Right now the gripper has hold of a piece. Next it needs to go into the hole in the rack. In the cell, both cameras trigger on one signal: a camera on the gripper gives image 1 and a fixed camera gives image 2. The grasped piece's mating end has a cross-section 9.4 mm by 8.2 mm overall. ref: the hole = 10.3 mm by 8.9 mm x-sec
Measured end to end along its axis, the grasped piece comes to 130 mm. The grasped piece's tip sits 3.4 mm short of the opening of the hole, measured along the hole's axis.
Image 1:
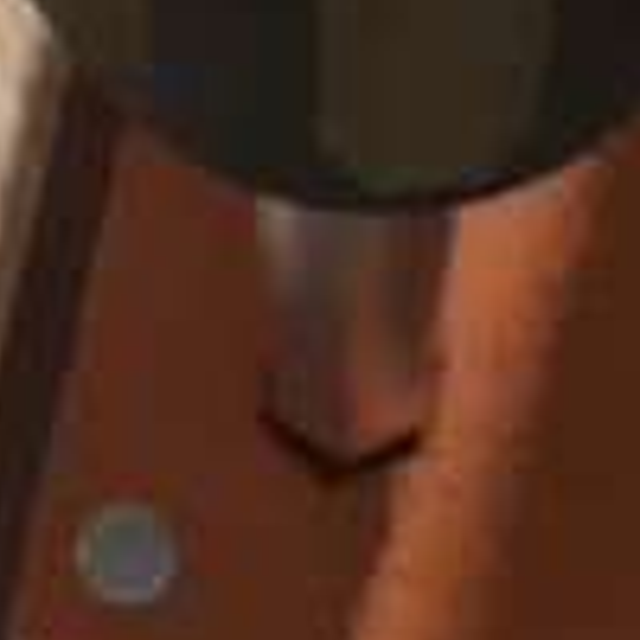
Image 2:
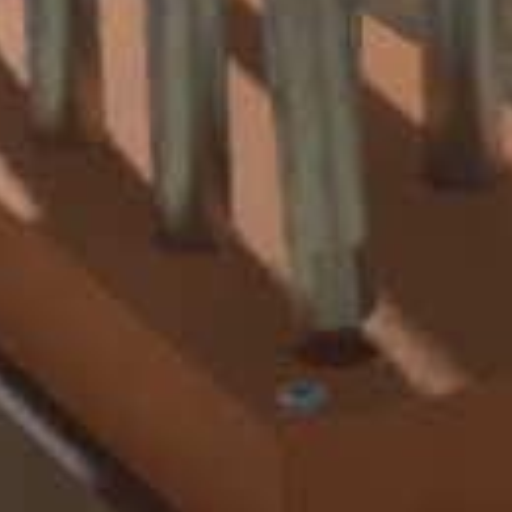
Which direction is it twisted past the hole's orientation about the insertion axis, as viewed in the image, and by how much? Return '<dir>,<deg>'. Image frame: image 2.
counterclockwise,11
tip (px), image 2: (335,319)
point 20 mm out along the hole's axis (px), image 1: (358,311)
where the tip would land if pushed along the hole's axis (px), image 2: (336,347)

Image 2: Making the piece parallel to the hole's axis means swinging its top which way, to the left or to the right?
right
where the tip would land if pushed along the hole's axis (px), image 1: (347,391)

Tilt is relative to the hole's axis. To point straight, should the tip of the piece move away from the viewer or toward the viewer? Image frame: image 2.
away

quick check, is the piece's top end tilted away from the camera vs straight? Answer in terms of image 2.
yes
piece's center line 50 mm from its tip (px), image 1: (367,46)
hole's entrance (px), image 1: (347,391)
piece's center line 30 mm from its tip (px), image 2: (310,62)
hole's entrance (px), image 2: (336,347)
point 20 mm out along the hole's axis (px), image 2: (330,181)
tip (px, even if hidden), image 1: (349,378)
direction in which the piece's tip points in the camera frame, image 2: [0.13, 0.93, 0.35]
